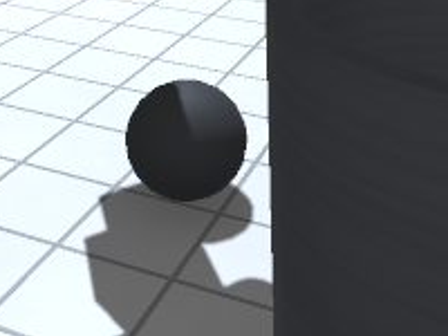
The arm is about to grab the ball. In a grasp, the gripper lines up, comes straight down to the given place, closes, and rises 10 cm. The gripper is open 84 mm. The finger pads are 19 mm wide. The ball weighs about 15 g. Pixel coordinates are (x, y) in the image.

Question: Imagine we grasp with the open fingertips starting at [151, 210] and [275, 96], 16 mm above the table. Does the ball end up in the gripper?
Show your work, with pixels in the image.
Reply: Way in: clear.
The fingers overlap it by 20 mm from their tips.
Width at the pads: 35 mm
Once gripped, the pads press on it head-on.
Weight: about 15 g
Center of mass: [186, 140], 9 mm horizontally from the middle of where it's gripped
The pads can hold that.
Answer: Yes.
